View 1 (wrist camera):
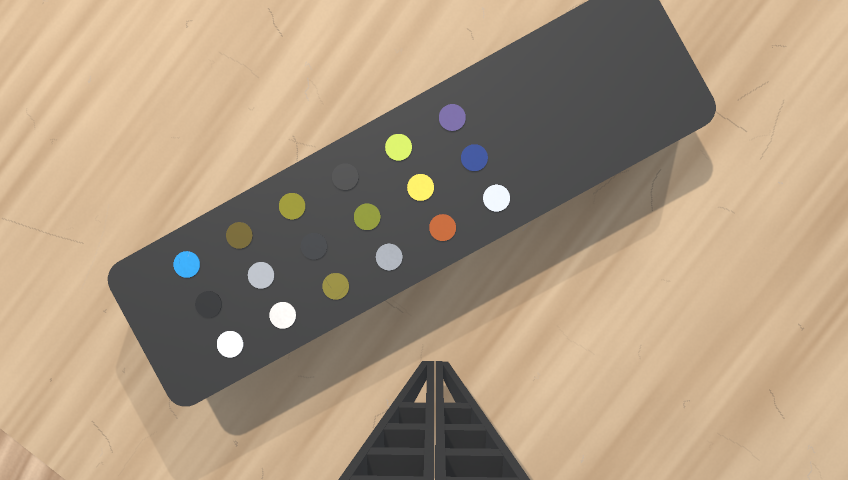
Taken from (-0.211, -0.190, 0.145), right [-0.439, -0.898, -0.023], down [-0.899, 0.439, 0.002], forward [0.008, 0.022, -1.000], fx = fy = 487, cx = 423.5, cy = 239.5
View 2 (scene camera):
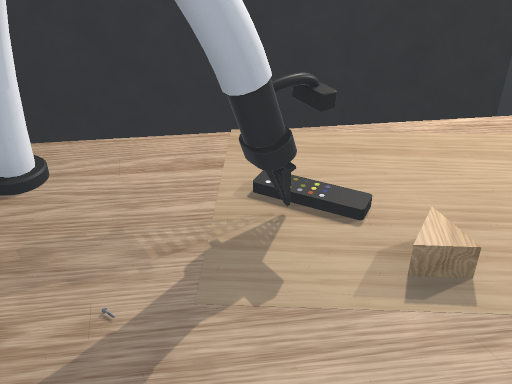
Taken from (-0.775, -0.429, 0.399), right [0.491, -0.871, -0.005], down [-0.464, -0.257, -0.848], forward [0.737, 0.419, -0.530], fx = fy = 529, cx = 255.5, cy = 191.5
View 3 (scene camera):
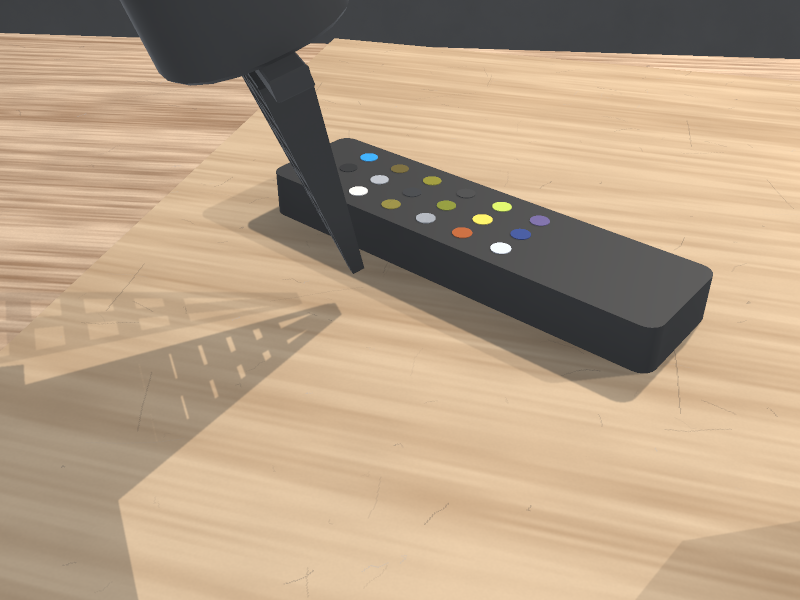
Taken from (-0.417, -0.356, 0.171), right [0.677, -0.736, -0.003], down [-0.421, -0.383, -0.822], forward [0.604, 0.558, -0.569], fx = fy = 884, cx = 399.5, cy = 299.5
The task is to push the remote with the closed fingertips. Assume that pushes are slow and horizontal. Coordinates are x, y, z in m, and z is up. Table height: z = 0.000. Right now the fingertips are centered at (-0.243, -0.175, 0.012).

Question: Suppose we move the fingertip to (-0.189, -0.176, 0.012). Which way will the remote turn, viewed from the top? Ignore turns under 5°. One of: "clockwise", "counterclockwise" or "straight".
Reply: clockwise

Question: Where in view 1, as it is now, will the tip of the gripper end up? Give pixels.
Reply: (352, 188)

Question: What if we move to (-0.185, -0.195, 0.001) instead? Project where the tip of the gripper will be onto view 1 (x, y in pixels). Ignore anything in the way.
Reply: (409, 151)

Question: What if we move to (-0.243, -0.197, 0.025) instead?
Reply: (515, 343)

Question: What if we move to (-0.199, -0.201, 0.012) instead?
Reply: (451, 178)

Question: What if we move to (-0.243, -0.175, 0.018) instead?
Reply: (436, 373)

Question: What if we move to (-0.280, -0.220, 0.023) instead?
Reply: (664, 434)

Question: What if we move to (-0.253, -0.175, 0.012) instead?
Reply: (451, 401)
